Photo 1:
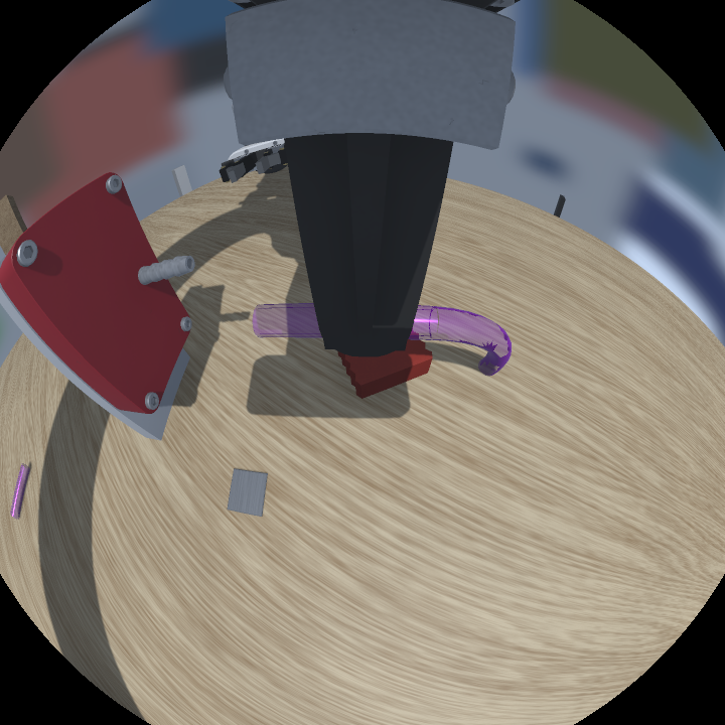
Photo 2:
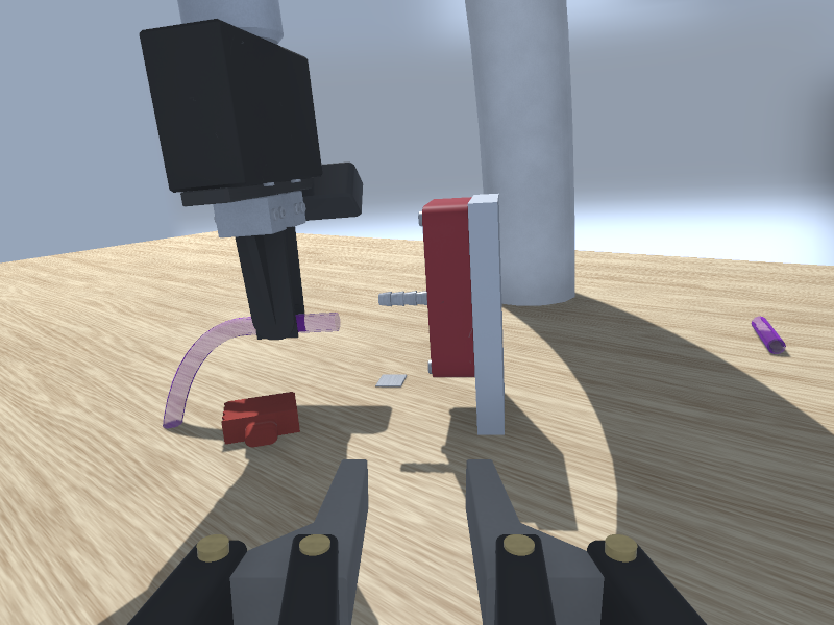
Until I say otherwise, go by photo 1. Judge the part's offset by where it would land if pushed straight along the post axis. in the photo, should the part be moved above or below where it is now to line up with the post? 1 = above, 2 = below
1

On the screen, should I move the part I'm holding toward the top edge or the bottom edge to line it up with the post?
top

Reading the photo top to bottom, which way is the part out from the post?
Toward the bottom

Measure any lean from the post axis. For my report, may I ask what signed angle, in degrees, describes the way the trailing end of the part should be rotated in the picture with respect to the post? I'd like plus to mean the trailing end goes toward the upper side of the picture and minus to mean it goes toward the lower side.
+2°
